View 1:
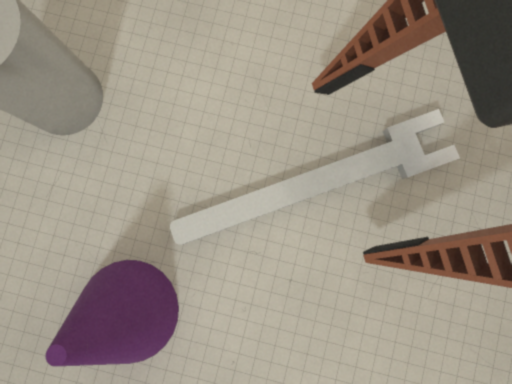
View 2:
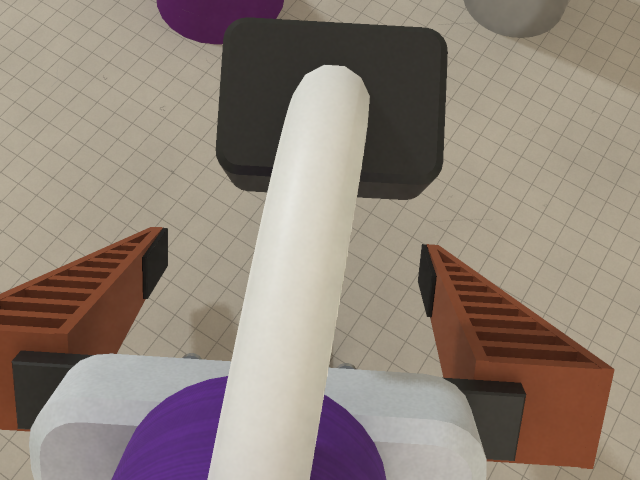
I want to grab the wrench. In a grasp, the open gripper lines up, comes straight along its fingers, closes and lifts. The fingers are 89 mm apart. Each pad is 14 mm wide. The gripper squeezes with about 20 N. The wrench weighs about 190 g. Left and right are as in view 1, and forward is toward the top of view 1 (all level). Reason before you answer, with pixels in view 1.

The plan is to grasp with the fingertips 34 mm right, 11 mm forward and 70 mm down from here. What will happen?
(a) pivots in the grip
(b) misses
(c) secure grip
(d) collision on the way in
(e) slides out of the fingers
Open fingertips: (350, 114) and (386, 229)
Their height above the table: -47 mm
Way in: a finger hits the table at (505, 210).
Answer: d
